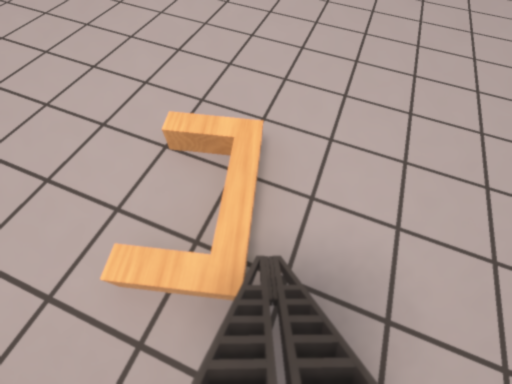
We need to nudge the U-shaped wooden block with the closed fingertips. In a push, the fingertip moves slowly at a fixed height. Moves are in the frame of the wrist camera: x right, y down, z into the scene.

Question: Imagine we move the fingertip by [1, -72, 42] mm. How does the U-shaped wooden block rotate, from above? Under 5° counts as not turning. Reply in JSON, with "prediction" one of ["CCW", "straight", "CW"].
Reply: {"prediction": "straight"}

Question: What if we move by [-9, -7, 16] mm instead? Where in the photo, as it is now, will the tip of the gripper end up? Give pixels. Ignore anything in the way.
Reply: [249, 238]
